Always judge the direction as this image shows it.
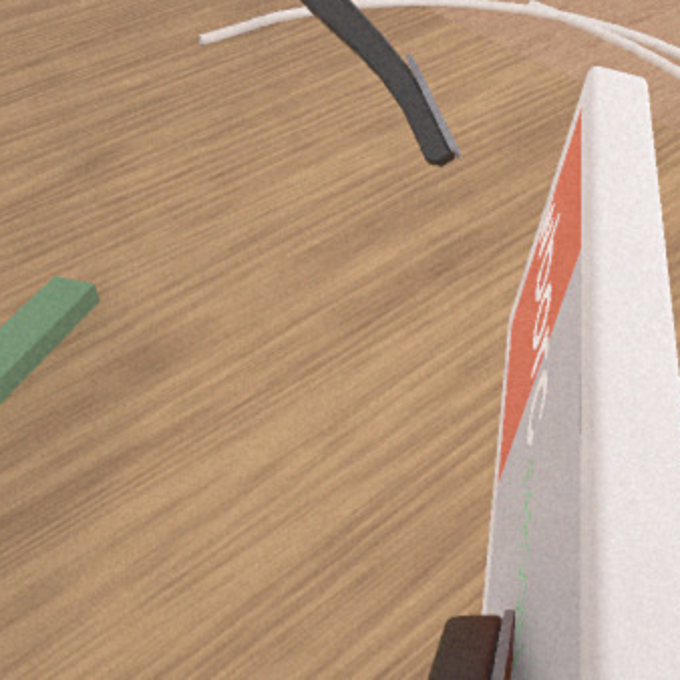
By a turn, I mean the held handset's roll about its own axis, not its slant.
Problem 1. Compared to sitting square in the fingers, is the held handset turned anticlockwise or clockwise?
Clockwise
